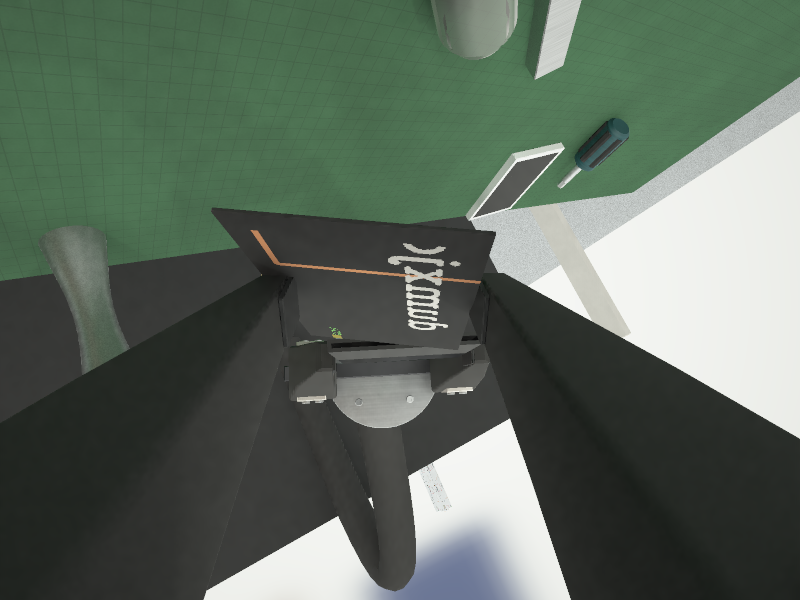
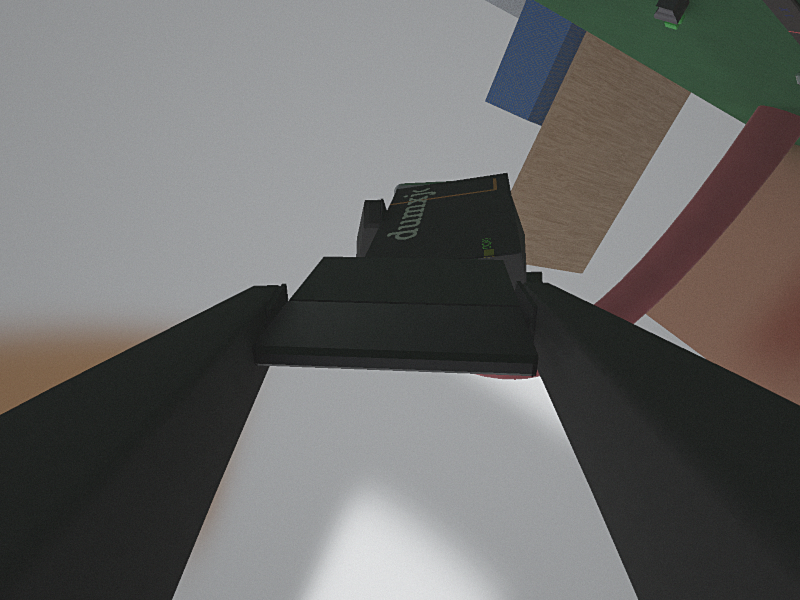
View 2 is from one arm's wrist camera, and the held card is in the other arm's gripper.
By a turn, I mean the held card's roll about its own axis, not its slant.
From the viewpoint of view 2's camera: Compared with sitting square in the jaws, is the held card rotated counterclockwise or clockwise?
Counterclockwise
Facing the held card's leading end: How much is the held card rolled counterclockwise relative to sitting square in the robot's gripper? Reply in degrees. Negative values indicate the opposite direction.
+7.9
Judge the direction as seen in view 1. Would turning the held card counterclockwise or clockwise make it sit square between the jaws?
Counterclockwise
